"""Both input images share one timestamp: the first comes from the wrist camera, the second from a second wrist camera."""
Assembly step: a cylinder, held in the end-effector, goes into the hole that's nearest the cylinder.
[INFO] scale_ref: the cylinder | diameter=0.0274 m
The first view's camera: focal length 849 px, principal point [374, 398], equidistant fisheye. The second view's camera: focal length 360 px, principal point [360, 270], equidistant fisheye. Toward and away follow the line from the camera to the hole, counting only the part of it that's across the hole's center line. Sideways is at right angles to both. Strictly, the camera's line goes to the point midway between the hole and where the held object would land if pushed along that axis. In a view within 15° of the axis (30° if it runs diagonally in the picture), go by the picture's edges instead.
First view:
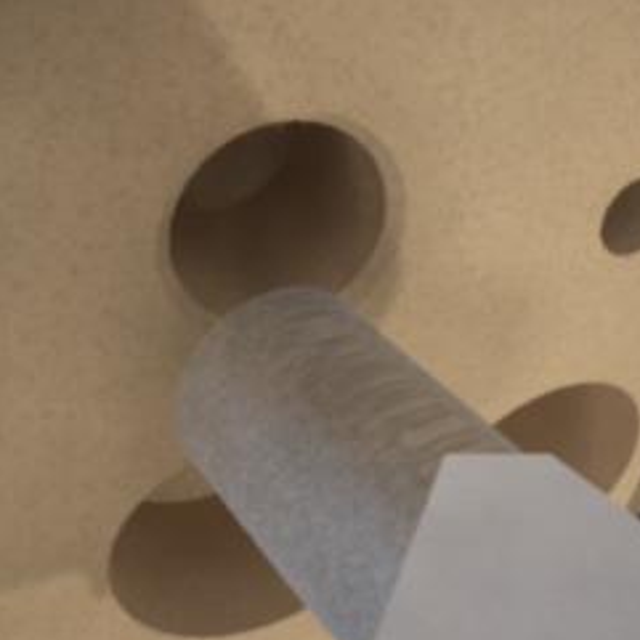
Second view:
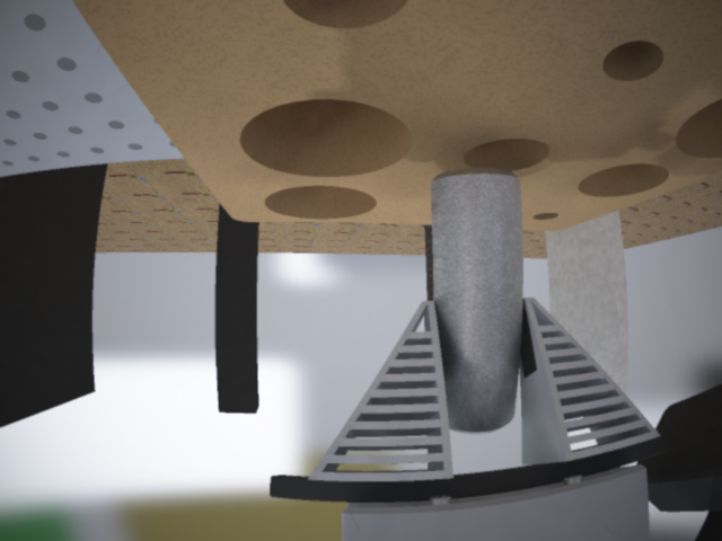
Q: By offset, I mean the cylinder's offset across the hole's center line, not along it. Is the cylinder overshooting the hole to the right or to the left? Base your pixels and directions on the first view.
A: left

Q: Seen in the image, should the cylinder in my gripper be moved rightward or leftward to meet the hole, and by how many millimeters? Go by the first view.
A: Rightward, 12 mm

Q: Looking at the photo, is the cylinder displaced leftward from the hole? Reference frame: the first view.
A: Yes

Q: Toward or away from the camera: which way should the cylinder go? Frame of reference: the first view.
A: Toward the camera

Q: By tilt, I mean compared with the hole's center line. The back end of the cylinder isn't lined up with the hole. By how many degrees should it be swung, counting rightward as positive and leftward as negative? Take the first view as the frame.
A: -11°
